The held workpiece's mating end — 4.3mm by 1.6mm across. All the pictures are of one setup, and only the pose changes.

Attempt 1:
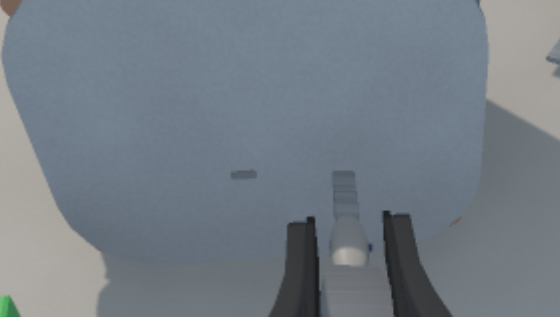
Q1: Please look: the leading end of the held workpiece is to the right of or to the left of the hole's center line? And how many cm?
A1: right, 1.89 cm
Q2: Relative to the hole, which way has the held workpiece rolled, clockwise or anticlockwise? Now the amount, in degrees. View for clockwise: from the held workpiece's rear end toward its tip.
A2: clockwise, 9 degrees
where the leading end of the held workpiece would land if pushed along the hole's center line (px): (342, 164)

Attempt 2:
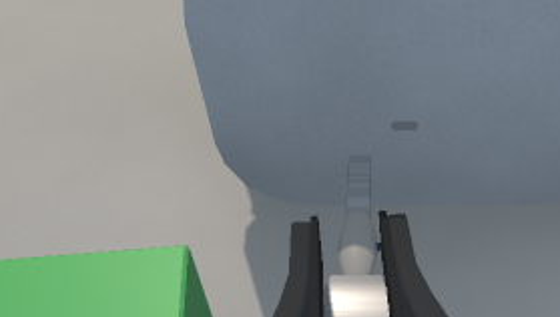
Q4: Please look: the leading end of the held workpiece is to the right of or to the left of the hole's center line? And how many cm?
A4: left, 0.84 cm
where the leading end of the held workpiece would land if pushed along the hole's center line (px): (360, 132)
